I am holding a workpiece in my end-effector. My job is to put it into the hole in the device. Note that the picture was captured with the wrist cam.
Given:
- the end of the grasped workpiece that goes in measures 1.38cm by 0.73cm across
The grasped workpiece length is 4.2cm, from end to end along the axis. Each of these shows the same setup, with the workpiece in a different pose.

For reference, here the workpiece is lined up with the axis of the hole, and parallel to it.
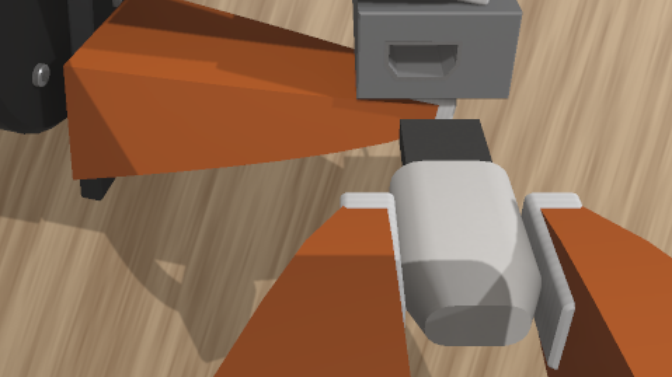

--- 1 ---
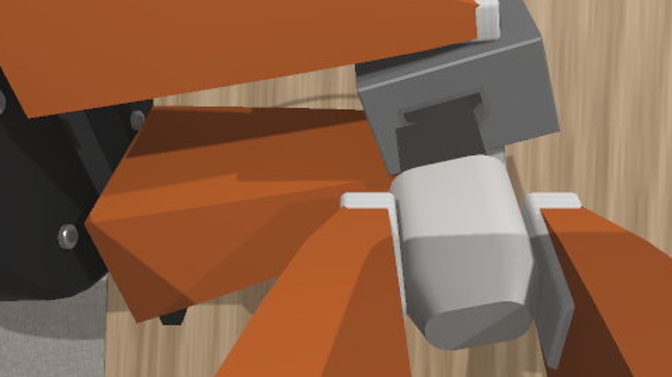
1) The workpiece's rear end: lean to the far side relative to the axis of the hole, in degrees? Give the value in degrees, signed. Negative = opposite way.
0
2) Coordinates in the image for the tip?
[437, 135]
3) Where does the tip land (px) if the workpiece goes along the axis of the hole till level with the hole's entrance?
[434, 121]
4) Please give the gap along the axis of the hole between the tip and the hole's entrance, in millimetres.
4.6 mm

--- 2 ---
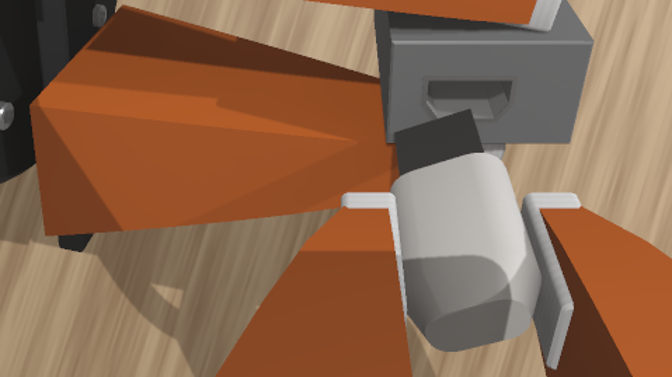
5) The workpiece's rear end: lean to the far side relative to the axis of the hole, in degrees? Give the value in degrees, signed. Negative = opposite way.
0
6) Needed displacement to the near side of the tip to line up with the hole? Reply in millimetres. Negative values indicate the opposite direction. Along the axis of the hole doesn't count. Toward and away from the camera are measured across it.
5.7
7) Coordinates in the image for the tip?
[437, 135]
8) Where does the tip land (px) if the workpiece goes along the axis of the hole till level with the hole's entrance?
[437, 134]
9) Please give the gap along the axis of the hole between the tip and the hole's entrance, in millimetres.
0.4 mm
